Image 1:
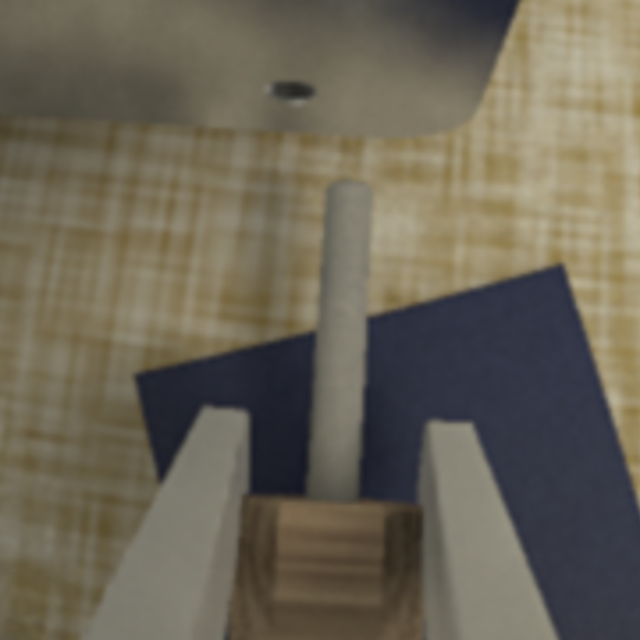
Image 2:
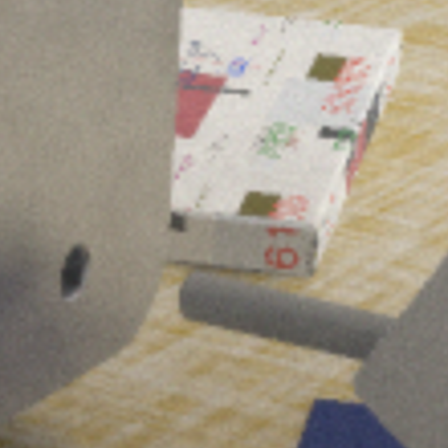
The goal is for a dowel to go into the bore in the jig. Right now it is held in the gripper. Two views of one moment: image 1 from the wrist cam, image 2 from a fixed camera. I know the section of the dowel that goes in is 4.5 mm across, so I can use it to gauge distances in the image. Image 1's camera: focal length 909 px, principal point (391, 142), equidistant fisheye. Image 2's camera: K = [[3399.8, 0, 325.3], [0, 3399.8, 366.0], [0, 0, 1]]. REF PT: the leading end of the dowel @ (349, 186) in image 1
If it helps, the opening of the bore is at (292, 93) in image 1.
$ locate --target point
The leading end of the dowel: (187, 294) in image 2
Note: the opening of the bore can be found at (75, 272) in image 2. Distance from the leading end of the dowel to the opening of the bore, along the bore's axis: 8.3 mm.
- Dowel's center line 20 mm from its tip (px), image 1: (337, 397)
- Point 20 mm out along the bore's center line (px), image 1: (274, 298)
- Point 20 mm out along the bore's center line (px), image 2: (275, 319)
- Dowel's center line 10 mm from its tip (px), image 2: (287, 317)
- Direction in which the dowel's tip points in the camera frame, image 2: [-0.90, -0.21, 0.38]
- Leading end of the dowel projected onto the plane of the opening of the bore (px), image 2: (107, 275)
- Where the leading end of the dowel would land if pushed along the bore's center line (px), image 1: (355, 105)

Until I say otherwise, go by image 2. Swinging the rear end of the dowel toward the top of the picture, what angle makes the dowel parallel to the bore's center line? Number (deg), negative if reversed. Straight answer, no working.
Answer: 0

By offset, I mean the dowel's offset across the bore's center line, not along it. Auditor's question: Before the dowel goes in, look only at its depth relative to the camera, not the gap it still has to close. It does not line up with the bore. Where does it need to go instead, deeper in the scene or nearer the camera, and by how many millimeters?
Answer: Nearer the camera, 6.5 mm

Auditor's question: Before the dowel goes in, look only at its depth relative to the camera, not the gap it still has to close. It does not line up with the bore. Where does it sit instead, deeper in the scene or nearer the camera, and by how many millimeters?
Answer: Deeper in the scene, 6.5 mm
